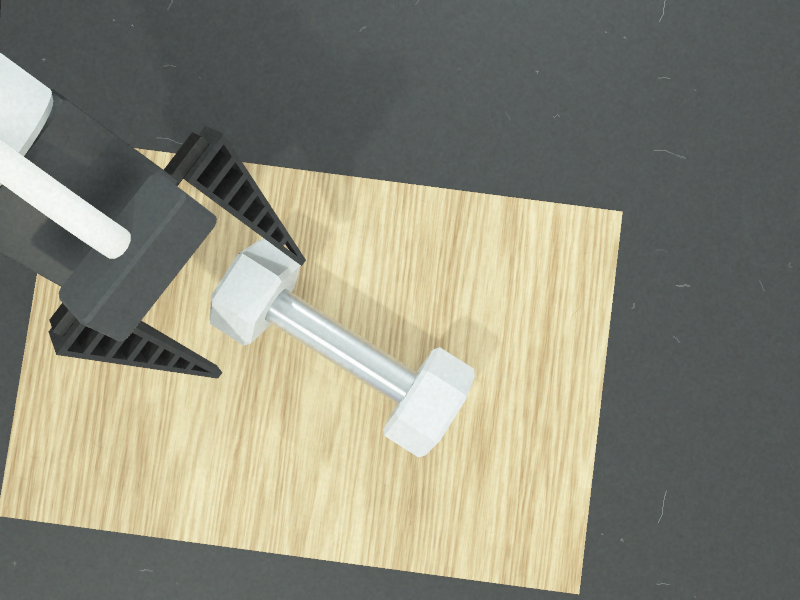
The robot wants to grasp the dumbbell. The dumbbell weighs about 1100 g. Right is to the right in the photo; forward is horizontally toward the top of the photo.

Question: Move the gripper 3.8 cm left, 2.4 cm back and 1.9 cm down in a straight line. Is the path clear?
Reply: No
